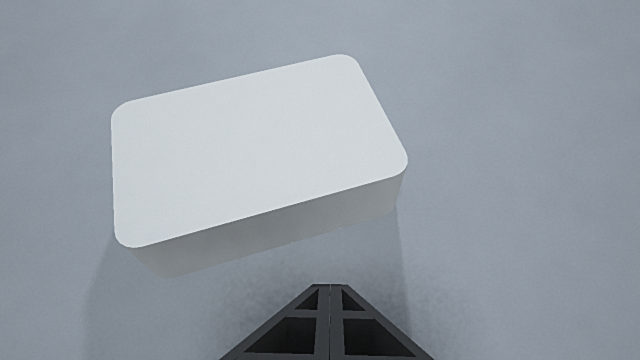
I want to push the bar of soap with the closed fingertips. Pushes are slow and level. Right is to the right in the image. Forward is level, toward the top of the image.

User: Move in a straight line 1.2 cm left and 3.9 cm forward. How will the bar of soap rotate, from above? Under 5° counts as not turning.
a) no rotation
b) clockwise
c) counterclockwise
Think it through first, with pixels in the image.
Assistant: The push goes from (329, 309) to (290, 181).
In the image, it goes mostly up.
The center of mass is at (258, 158). Projected to the push's height, it's at (261, 167).
The push's line passes right of the center of mass.
Pushing up, right of the center of mass, turns it counterclockwise.
Answer: c
